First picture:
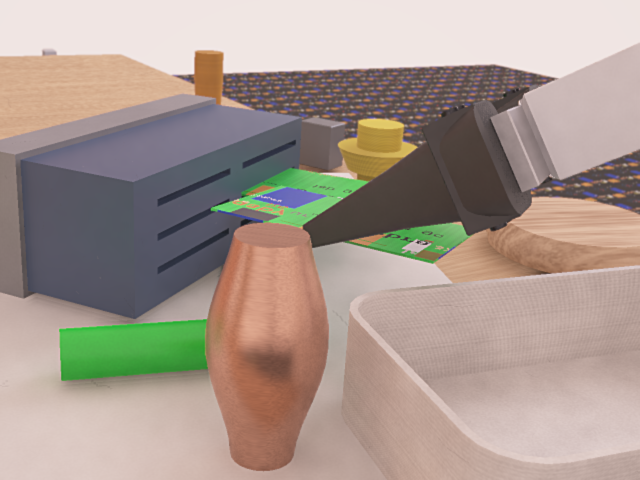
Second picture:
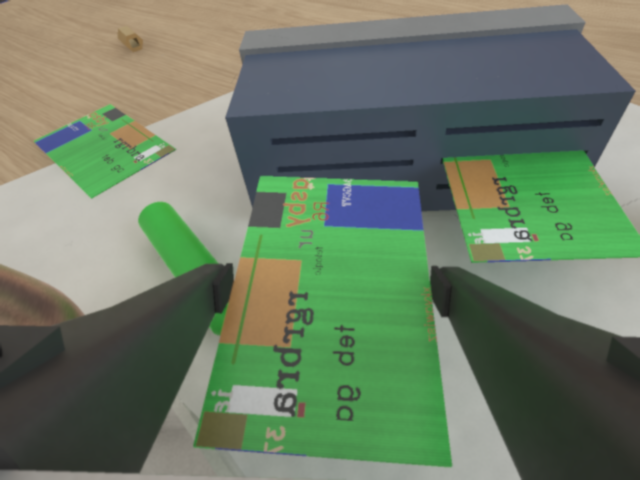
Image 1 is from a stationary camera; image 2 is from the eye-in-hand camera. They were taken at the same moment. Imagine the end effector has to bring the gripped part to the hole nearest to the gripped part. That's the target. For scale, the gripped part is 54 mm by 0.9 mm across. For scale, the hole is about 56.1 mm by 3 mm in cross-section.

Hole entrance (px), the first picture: (196, 186)
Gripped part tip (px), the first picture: (248, 197)
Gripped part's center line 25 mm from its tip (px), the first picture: (304, 209)
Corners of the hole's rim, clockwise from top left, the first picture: (157, 199), (230, 167), (230, 174), (157, 206)
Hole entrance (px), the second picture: (342, 137)
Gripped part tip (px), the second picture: (338, 179)
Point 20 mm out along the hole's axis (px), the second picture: (343, 171)
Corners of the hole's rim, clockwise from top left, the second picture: (270, 138), (416, 130), (416, 136), (271, 145)
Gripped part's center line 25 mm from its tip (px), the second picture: (334, 234)
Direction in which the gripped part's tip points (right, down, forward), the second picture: [0.07, -0.77, 0.64]
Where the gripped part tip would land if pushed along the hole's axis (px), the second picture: (338, 137)
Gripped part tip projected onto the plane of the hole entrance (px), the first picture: (194, 186)
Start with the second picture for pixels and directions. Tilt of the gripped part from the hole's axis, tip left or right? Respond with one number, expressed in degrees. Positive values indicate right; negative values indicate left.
3
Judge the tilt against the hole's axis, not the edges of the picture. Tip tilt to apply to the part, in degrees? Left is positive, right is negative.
+3°
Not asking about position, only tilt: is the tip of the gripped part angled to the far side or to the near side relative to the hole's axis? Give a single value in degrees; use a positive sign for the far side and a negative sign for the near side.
-1
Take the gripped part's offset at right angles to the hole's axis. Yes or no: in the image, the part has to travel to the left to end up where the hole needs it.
No
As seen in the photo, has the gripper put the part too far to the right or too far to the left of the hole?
It has put it too far to the left.
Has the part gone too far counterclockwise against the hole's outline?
No
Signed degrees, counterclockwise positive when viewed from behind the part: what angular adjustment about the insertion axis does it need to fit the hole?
+4
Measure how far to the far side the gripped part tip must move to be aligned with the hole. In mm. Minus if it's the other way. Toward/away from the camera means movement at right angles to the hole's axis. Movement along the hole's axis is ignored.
0
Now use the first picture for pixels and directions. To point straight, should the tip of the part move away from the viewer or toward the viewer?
toward
